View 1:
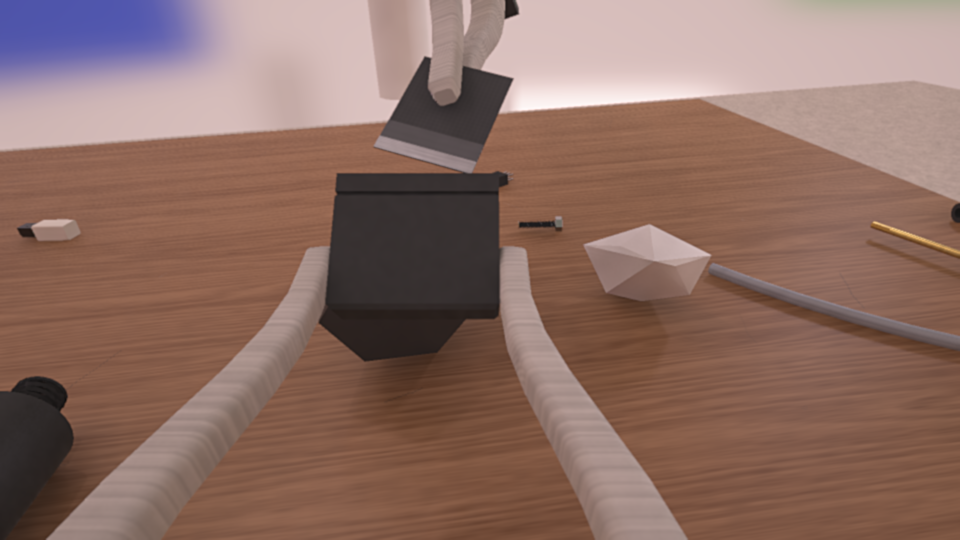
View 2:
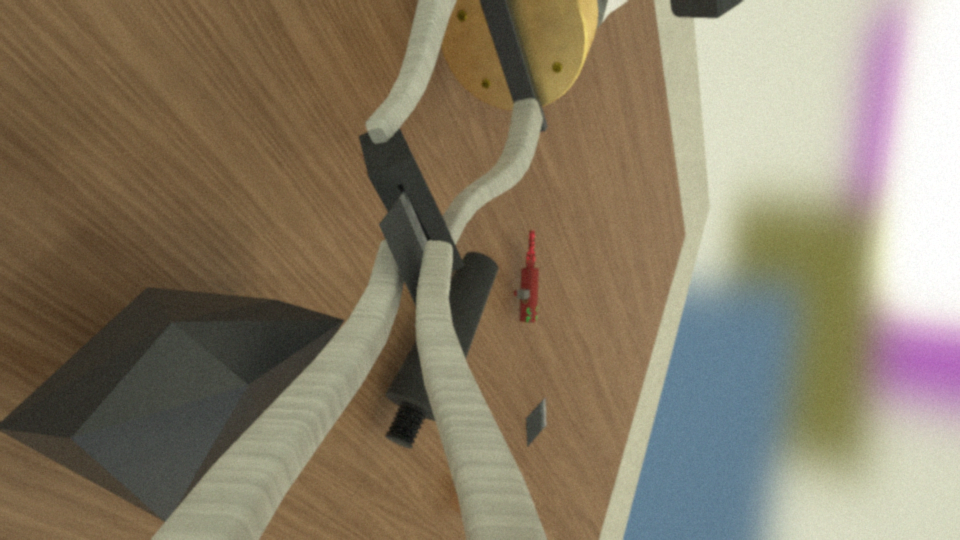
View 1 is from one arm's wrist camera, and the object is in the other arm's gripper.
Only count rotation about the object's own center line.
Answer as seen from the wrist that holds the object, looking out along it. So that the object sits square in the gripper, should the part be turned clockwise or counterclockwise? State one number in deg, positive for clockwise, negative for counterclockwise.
22.9

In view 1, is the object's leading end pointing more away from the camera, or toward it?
Toward

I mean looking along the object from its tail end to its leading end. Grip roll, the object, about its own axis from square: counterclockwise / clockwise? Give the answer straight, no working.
Counterclockwise

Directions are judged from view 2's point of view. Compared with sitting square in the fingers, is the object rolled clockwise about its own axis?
No

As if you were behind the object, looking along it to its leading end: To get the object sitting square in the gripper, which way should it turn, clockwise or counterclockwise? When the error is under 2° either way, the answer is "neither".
Clockwise
